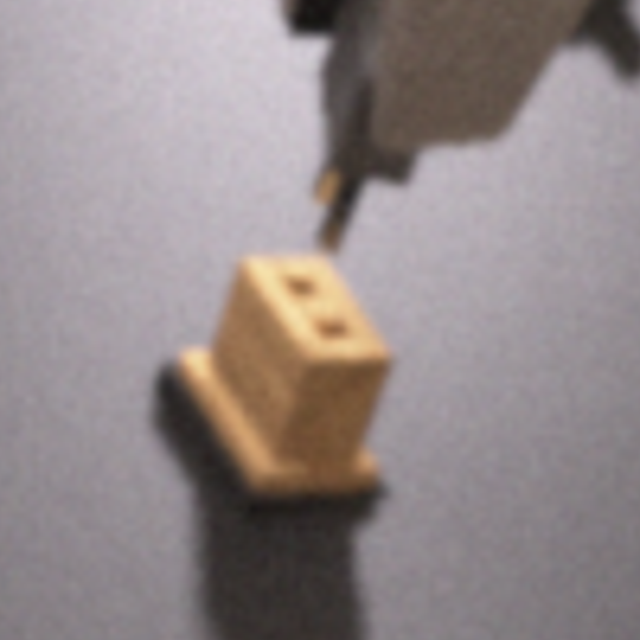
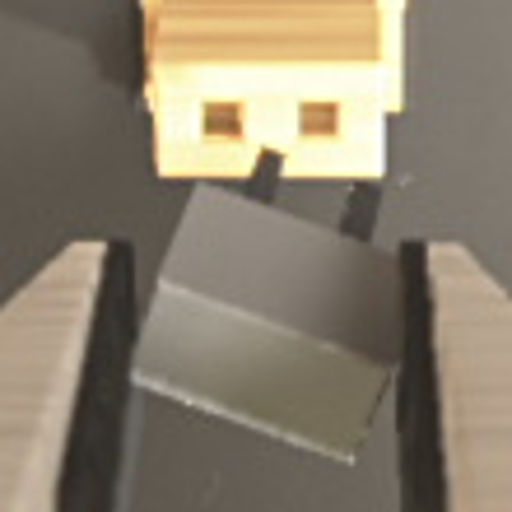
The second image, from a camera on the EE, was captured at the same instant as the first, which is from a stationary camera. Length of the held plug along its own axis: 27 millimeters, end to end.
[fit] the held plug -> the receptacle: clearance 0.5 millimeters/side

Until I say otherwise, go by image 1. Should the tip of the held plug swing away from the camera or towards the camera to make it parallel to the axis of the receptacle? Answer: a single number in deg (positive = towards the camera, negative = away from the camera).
9
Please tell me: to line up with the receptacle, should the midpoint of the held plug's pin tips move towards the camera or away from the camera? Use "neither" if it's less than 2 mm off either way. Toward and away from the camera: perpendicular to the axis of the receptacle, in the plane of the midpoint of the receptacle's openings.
towards
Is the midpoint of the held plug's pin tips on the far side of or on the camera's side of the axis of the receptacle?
far side
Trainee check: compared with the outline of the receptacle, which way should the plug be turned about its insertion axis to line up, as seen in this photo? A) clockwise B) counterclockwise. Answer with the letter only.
B
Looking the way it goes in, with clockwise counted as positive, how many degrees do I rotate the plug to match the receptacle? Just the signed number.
-19
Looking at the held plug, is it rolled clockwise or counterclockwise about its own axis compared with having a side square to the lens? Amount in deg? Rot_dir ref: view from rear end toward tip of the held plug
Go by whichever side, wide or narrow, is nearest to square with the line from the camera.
Hard to tell from this view: probably between 8 degrees counterclockwise and 40 degrees counterclockwise. A closer look or another angle would help.
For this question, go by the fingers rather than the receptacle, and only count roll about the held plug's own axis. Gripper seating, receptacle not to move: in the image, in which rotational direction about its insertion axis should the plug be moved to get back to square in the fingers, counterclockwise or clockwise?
Counterclockwise
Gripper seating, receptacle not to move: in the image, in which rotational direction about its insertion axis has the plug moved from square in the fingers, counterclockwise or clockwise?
Clockwise
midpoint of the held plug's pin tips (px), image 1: (324, 222)
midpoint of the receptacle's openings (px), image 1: (317, 306)
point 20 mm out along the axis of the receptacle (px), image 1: (369, 155)
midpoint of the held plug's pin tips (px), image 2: (317, 177)
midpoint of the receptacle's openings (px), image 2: (268, 121)
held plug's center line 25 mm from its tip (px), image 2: (261, 357)
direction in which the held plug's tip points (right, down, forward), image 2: [0.15, -0.41, 0.90]
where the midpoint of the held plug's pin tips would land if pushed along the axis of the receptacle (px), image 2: (318, 122)
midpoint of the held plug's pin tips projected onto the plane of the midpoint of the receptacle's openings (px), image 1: (303, 285)
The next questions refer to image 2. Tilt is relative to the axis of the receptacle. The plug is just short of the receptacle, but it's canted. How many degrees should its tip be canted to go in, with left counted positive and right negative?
+9°
